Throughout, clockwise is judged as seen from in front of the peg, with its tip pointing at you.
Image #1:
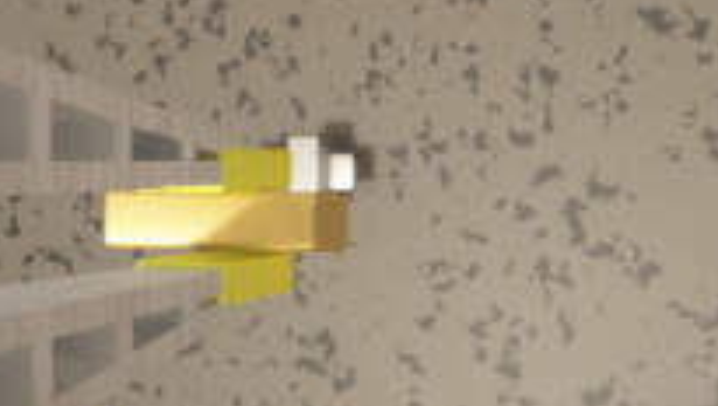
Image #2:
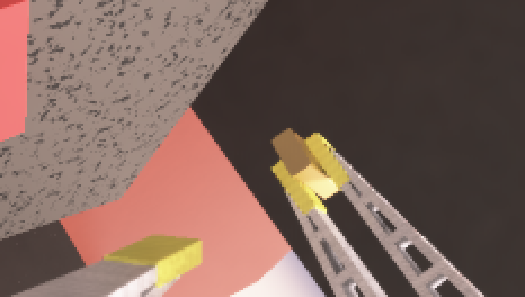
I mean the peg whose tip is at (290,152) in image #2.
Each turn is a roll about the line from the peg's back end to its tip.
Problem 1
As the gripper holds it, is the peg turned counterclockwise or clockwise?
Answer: Clockwise
